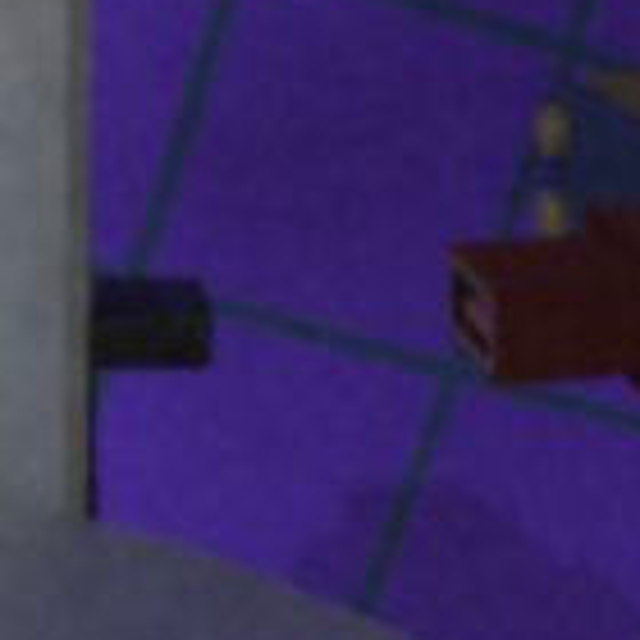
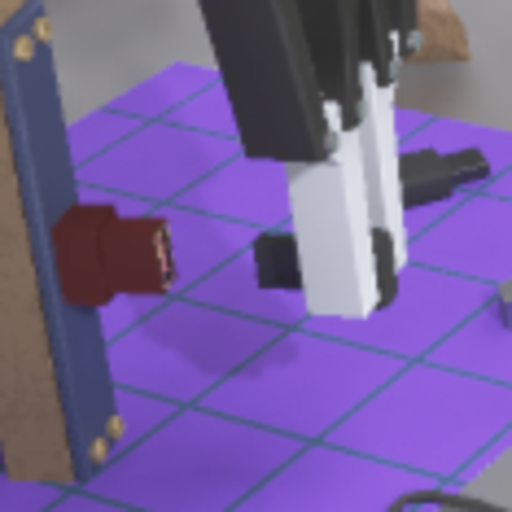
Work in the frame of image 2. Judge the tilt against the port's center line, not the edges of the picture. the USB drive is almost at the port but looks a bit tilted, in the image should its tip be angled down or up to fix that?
its tip should be angled down.

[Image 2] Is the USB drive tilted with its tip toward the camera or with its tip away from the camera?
It's tilted 2° with its tip away from the camera.
